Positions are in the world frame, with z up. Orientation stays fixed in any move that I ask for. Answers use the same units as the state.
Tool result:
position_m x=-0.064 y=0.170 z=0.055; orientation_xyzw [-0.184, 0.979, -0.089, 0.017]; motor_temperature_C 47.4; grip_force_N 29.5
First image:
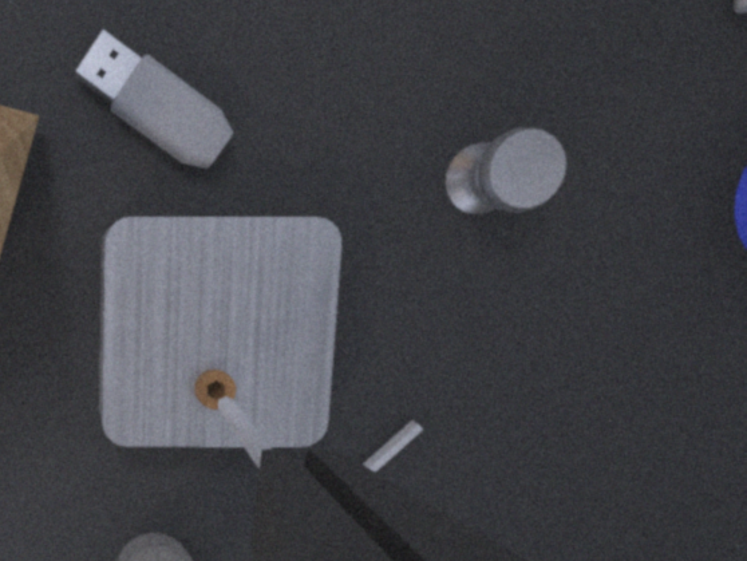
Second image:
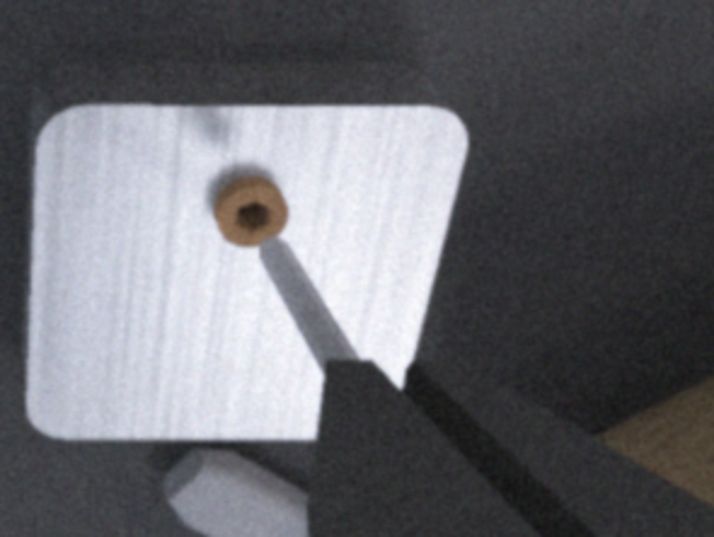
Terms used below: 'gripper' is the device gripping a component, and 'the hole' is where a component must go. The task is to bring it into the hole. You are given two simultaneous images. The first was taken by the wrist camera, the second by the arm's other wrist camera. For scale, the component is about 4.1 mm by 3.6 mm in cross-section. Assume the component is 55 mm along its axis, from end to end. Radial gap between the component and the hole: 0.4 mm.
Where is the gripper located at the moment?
x=-0.064 y=0.170 z=0.055
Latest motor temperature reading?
47.4 C
